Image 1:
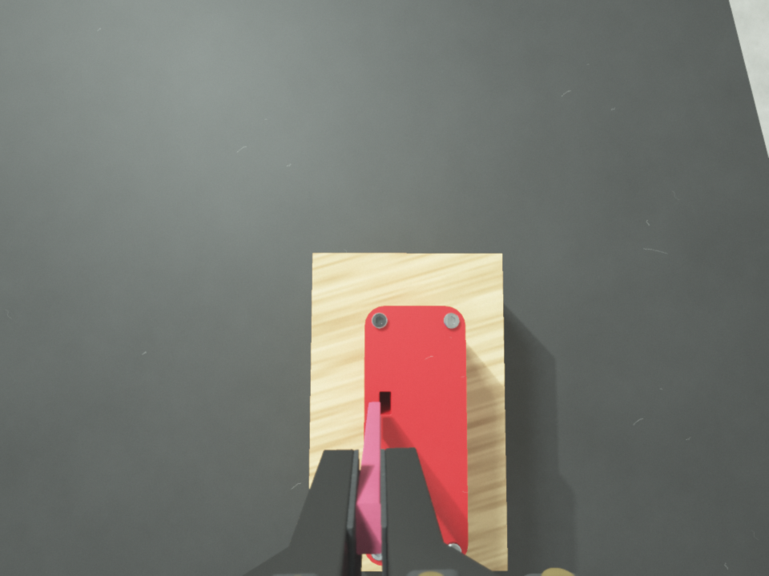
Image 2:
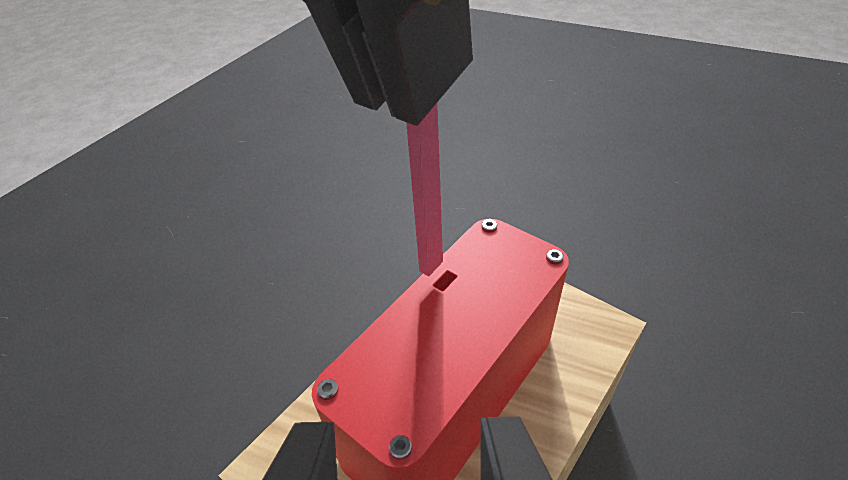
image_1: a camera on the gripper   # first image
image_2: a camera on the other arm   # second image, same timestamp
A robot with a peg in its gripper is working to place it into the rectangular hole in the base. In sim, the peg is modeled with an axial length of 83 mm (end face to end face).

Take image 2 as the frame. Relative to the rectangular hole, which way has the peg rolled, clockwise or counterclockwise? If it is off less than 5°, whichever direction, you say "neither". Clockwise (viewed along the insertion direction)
neither

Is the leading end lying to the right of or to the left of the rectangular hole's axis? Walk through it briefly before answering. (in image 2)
Leading end at [431, 266], rectangular hole at [445, 280]
Gap along the axis ≈ 6.8 mm
Pushed straight in, it lands at [431, 279]
Its miss has a component of 13.1 px left
Scale that way ≈ 3.01 px/mm
Offset = 13.1 / 3.01 = 4.4 mm
=> left

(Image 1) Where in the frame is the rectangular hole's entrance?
[385, 403]

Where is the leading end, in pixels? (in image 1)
[374, 413]

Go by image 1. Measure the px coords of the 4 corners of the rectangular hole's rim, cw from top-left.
[379, 391], [391, 391], [391, 414], [379, 414]

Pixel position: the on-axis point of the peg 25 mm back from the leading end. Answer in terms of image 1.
[373, 433]

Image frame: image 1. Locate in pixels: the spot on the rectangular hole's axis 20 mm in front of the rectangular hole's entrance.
[385, 414]

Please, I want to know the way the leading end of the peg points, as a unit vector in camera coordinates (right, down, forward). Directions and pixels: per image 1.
[-0.01, 0.06, 1.00]

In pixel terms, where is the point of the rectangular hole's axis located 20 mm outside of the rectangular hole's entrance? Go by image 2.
[444, 237]

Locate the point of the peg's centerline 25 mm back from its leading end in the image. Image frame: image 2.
[427, 208]

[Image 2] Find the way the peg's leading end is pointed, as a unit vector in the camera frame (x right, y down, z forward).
[0.05, 0.70, 0.71]

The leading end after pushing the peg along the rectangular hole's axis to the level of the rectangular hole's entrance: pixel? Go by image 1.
[375, 409]

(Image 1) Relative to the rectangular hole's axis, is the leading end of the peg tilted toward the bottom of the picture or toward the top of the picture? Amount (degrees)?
1° up

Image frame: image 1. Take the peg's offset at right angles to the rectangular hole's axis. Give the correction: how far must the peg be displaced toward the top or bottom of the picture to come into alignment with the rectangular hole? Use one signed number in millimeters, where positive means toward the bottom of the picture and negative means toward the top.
-2.3 mm

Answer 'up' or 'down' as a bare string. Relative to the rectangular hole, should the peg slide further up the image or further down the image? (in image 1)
up

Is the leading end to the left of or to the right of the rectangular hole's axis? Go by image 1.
left

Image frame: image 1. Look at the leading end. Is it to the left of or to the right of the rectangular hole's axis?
left
